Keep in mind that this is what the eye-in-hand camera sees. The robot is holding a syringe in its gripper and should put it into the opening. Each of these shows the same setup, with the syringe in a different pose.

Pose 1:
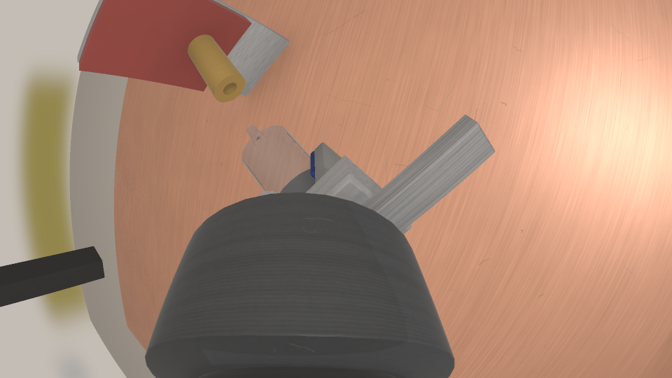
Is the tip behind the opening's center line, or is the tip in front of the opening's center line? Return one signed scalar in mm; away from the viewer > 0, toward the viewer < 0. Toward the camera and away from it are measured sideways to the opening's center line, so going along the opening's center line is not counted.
-0.4

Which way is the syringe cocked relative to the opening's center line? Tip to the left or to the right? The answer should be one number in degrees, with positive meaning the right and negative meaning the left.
-3

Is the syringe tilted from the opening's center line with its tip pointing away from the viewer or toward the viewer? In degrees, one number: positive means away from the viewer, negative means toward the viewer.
3

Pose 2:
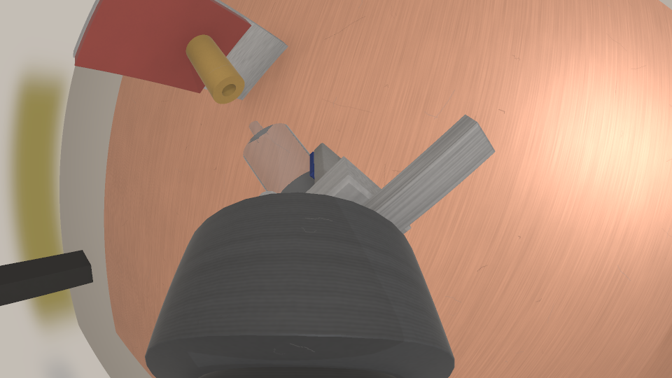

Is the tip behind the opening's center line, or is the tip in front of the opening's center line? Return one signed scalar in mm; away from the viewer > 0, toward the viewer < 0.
0.0

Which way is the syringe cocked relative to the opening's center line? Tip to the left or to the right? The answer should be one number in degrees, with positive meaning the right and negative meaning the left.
0

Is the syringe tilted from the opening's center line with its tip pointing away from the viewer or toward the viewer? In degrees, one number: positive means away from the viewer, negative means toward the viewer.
0

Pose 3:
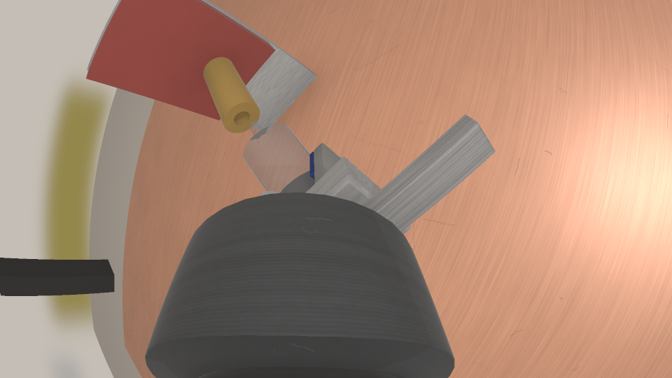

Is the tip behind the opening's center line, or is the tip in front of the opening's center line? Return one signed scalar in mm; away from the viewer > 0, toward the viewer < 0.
3.2

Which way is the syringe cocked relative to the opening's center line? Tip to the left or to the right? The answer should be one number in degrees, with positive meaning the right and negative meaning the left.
-6

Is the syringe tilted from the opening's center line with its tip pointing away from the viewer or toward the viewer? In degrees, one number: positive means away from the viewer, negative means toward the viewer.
-9

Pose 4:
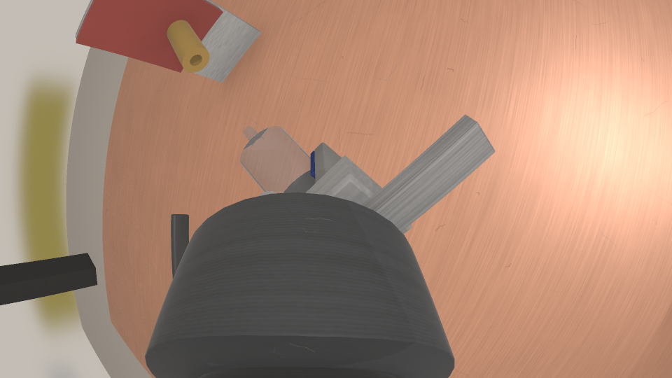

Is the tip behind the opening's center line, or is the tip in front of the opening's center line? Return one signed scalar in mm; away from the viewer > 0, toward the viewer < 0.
-1.7

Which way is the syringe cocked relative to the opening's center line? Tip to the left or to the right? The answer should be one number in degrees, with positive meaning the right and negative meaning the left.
-6

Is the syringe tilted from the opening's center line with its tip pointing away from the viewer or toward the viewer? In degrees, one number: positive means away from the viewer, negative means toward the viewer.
-2
